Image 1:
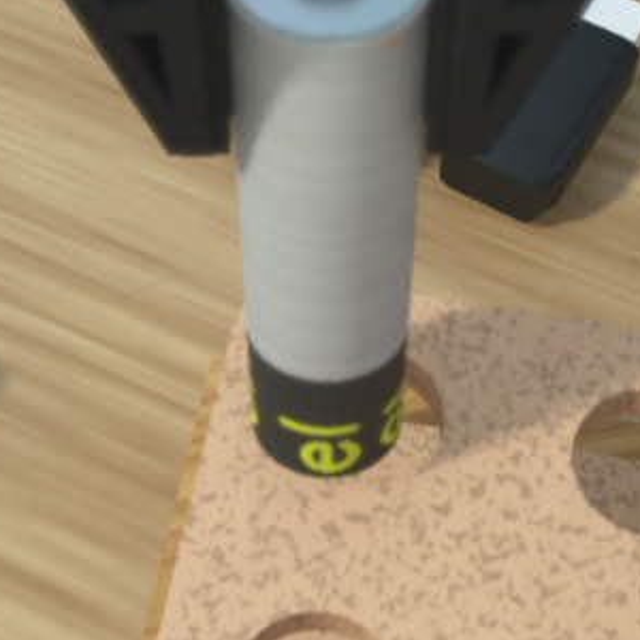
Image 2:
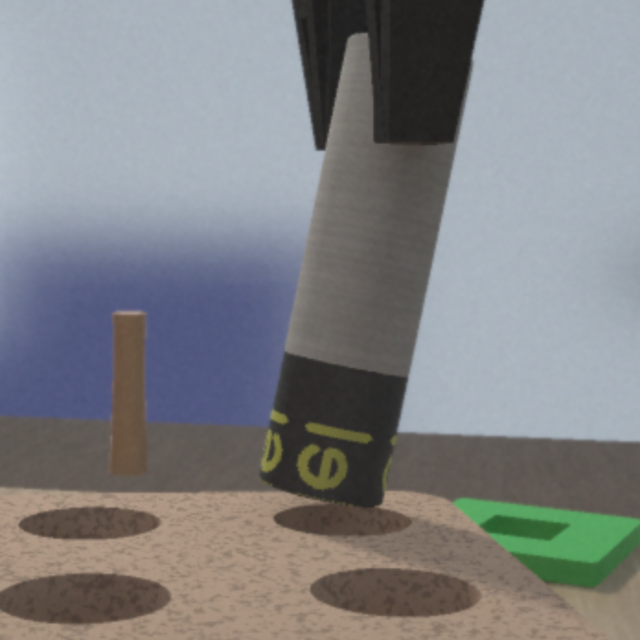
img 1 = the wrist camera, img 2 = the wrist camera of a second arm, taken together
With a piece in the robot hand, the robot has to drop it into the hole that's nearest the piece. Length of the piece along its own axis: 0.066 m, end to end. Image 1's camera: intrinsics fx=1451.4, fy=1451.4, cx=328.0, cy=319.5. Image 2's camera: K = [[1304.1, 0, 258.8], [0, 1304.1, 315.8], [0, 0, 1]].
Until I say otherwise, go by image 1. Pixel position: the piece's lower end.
(326, 418)
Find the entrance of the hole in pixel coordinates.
(366, 415)
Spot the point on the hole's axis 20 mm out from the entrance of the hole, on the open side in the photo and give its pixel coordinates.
(370, 339)
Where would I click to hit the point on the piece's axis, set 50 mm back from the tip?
(328, 106)
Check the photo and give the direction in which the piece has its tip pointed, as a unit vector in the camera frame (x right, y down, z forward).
[0.00, 0.65, 0.76]
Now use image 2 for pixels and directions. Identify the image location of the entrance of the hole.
(342, 519)
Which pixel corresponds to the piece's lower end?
(319, 492)
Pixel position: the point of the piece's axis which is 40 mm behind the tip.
(375, 220)
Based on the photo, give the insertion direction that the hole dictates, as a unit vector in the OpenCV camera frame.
[-0.01, 1.00, 0.08]
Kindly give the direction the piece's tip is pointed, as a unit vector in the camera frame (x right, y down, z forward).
[-0.20, 0.98, 0.02]
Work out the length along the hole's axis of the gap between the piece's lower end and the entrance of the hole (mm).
2.9 mm
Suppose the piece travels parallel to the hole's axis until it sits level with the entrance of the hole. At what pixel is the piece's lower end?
(319, 512)
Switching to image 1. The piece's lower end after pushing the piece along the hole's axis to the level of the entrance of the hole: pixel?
(326, 428)
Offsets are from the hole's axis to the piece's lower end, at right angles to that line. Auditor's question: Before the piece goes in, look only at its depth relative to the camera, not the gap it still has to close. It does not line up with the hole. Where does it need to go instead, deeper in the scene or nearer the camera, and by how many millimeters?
Deeper in the scene, 1.9 mm
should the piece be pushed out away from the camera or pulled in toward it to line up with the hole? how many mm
pushed out away from the camera, 1.9 mm
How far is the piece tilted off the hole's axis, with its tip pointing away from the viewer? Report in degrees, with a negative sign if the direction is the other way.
-11
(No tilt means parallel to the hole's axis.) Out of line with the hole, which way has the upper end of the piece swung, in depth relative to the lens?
Away from the lens
